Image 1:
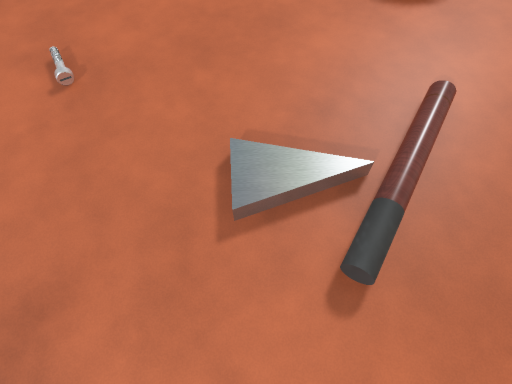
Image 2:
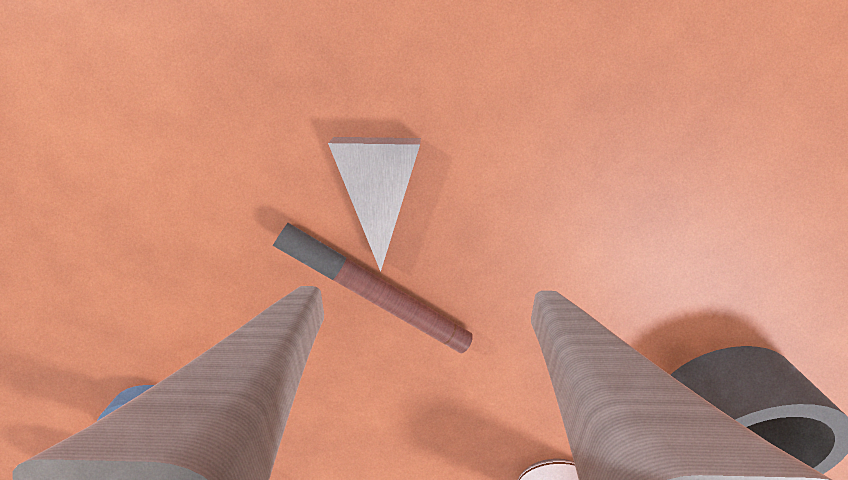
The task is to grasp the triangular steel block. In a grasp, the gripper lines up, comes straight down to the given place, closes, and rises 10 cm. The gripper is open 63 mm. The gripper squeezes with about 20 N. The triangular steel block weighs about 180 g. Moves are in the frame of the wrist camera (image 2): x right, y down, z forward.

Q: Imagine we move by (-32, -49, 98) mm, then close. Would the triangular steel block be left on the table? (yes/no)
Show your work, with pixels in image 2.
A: Open fingertips: (311, 185) and (425, 187)
Their height above the table: 6 mm
Way in: clear.
The fingers overlap it by 6 mm from their tips.
Width at the pads: 34 mm
Once gripped, the pads press on it about 15° from head-on.
Weight: about 180 g
Center of mass: (377, 187), 0 mm horizontally from the middle of where it's gripped
The pads can hold that.
Answer: no

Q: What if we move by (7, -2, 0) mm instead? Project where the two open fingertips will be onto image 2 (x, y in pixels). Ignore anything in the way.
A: (346, 295) and (556, 299)

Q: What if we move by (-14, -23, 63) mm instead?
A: (327, 230) and (464, 232)

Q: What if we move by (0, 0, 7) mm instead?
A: (328, 299) and (526, 303)

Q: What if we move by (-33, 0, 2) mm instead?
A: (216, 302) and (423, 306)
